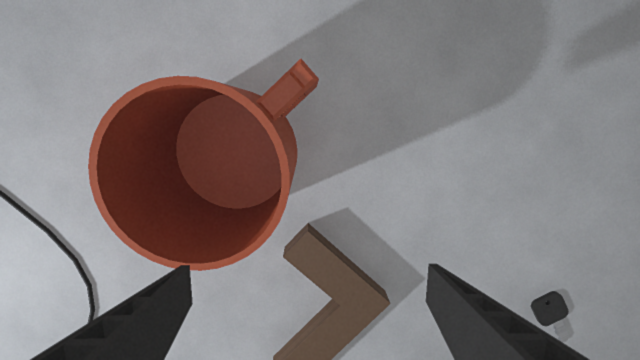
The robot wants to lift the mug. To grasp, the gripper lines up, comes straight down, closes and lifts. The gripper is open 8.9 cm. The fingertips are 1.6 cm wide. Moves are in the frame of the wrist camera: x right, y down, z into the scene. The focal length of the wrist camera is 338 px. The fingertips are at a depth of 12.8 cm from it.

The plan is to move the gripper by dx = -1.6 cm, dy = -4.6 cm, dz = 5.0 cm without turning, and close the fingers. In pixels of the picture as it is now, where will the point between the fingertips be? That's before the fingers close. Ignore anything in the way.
[283, 167]

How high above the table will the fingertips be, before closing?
6.0 cm

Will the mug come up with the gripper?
Yes
